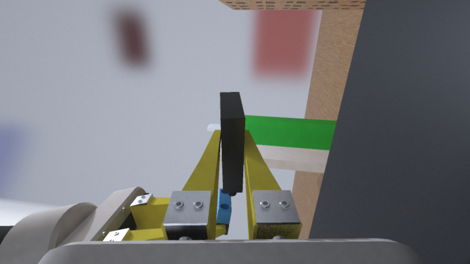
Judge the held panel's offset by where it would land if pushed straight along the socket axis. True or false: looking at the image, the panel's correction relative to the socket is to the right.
False
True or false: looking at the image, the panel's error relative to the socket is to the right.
True
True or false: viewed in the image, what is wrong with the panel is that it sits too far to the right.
True
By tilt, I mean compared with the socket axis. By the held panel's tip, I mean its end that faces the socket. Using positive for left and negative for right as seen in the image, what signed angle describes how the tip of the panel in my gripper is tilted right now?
-7°
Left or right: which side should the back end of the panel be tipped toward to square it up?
Right
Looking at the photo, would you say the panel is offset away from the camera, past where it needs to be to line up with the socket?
Yes
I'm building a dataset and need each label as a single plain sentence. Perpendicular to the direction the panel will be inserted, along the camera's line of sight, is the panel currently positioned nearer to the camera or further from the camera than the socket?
It is positioned further from the camera.
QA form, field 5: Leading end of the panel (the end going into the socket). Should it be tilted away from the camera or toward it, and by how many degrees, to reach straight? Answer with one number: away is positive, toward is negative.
-20°
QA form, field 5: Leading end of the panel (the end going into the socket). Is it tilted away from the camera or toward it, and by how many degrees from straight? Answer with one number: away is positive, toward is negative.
20°
